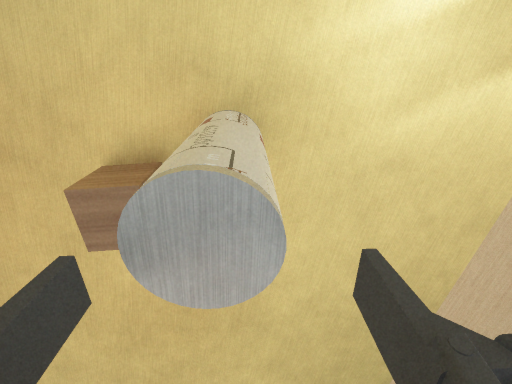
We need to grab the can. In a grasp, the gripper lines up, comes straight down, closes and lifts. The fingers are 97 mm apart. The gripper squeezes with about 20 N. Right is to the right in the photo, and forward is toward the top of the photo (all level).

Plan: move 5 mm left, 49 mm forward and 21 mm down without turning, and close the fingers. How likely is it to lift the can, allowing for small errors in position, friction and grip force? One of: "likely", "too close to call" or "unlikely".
unlikely

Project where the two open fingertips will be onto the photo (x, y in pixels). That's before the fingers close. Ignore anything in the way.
(63, 127) and (341, 124)
